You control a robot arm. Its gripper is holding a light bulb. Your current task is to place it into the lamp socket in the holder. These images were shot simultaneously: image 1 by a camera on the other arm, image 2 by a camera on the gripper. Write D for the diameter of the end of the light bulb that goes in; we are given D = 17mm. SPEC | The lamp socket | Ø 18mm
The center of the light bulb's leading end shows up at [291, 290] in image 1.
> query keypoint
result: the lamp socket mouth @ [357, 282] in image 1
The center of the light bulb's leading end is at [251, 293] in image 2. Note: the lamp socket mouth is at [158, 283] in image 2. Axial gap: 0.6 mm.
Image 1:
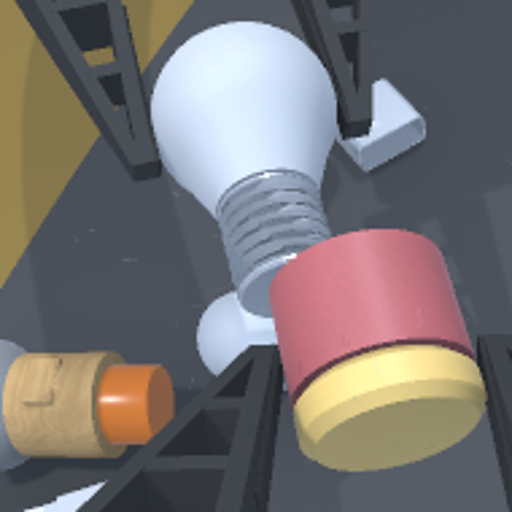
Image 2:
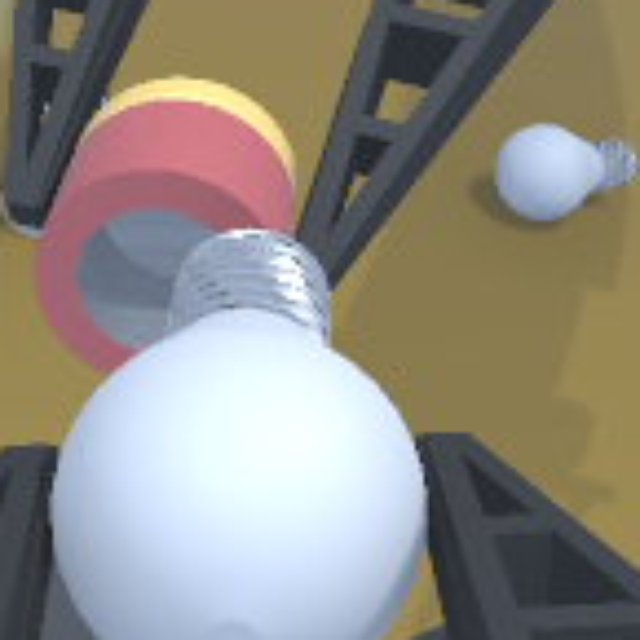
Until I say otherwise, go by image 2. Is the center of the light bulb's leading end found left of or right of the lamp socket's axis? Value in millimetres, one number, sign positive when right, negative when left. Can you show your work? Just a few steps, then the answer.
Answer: Leading end at [251, 293], lamp socket at [158, 283]
Gap along the axis ≈ 0.6 mm
Pushed straight in, it lands at [251, 291]
Its miss has a component of 93.0 px right
Scale that way ≈ 9.37 px/mm
Offset = 93.0 / 9.37 = 9.9 mm
Answer: 9.9
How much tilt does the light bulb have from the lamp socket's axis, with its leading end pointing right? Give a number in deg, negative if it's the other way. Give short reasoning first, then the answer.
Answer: Leading end at [251, 293]
50 mm back along its center line: [233, 616]
If it were straight, that would be at [200, 614]
The difference has a component of 32.6 px right
At about 12.48 px/mm, that's 32.6 / 12.48 = 2.6 mm
Its rear end leans asin(2.6 / 50) = 3° that way, so its leading end points left
Answer: -3
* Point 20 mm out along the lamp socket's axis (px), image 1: [330, 181]
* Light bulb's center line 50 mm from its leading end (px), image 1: [230, 64]
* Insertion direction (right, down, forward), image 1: [0.24, 0.82, -0.52]
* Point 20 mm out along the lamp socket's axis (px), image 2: [130, 389]
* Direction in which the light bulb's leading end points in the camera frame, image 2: [0.00, -0.55, 0.83]
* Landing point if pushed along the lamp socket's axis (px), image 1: [292, 293]
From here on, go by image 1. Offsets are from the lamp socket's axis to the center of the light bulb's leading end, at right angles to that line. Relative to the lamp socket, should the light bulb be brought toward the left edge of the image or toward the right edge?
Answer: It should be brought toward the right edge.
